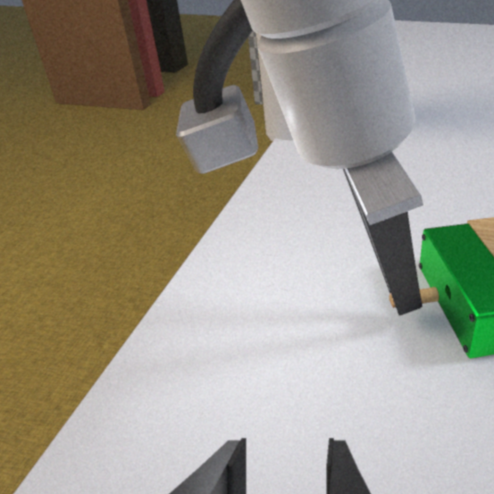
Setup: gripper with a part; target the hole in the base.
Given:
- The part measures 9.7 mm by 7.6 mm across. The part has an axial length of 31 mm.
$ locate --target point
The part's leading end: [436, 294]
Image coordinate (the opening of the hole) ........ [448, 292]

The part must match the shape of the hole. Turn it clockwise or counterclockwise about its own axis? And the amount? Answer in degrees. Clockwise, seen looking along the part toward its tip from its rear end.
Can't tell exactly from this view: probably between 18° clockwise and 14° counterclockwise. A closer look or another angle would help.
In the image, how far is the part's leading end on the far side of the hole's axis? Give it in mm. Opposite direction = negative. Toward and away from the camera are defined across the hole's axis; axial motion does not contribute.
-0.1
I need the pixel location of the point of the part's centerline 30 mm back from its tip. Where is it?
[392, 300]
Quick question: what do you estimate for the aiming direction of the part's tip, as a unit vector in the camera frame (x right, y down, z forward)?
[0.98, -0.11, 0.18]
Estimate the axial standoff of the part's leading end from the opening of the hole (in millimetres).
8.1 mm
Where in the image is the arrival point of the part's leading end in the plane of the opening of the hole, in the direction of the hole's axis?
[448, 292]
